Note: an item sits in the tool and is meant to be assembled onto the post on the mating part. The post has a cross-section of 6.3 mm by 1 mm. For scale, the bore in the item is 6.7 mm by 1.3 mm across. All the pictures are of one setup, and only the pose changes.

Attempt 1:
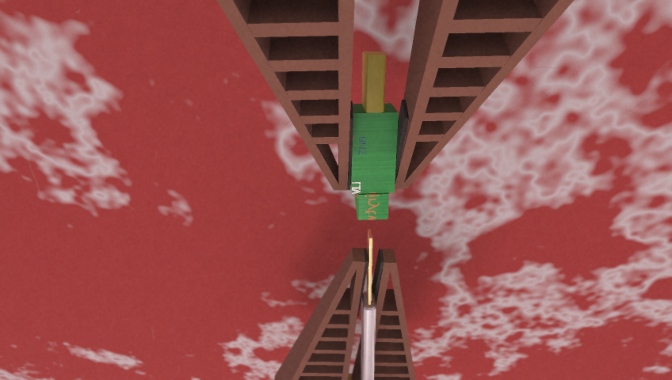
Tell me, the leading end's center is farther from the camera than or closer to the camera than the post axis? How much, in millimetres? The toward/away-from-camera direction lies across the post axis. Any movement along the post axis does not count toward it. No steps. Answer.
0 mm
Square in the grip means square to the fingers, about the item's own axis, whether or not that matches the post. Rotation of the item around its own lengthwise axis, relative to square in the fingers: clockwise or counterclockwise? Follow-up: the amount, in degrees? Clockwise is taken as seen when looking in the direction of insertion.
0°
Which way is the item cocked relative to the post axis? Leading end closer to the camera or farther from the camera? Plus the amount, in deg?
0°
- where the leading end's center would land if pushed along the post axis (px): x=370, y=233
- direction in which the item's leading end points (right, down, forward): [0.02, 0.91, 0.42]

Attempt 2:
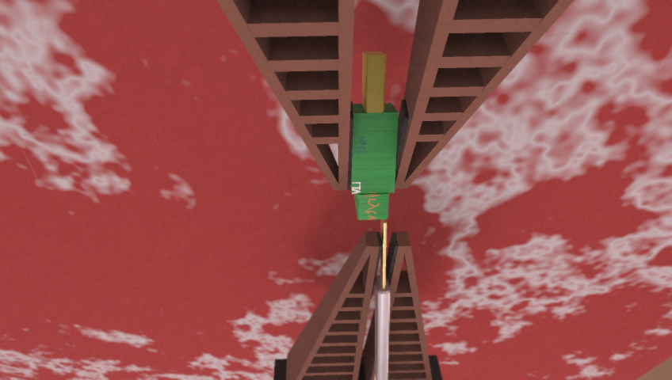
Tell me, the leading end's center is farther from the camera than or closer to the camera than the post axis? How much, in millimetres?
farther, 1 mm
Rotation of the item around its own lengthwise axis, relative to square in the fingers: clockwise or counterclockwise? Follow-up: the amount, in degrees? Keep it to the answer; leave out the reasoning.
0°
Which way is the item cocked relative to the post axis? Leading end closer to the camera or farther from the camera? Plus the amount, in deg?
closer, 5°
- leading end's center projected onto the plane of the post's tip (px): x=370, y=215
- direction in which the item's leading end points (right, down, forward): [0.02, 0.91, 0.42]

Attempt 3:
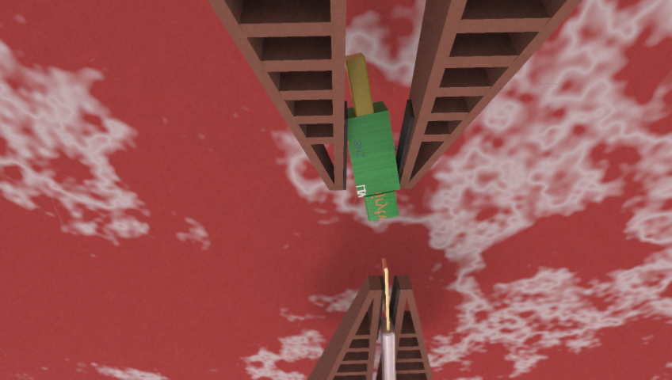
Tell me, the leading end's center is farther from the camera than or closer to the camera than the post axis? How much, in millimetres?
farther, 1 mm
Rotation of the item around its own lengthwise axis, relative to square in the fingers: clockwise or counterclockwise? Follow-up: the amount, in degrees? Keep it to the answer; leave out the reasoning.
0°
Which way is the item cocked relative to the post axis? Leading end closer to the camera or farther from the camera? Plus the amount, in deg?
farther, 1°
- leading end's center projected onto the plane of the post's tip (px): x=382, y=260
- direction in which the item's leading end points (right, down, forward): [0.20, 0.88, 0.42]

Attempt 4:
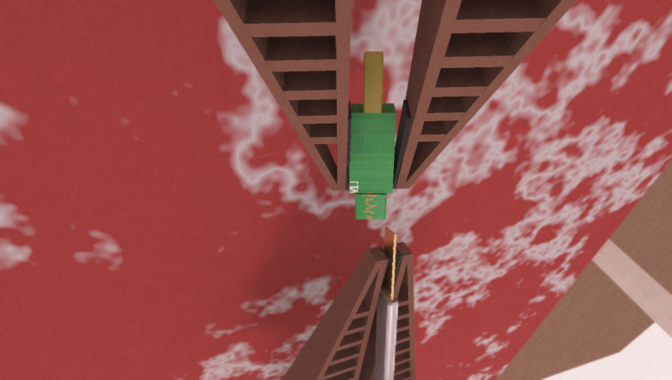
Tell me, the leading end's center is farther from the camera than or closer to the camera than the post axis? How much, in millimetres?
closer, 4 mm
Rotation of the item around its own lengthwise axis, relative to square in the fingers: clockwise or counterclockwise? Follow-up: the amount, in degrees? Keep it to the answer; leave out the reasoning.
clockwise, 6°
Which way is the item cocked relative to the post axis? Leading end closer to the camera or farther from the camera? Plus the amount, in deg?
0°
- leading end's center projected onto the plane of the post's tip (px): x=370, y=235
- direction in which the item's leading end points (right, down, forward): [0.02, 0.91, 0.42]

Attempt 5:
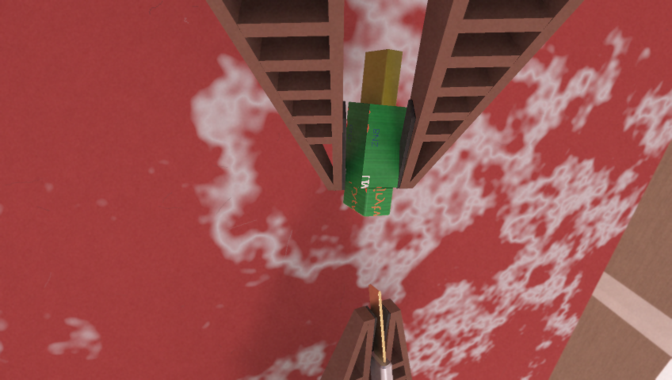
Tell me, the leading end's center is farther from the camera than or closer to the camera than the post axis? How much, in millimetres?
farther, 2 mm
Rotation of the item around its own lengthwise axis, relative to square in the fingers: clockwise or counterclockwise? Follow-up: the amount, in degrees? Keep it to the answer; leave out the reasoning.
counterclockwise, 25°
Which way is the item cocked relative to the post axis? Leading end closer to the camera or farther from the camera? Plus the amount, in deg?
closer, 2°
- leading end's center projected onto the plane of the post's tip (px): x=371, y=285
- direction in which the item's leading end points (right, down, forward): [-0.09, 0.96, 0.25]
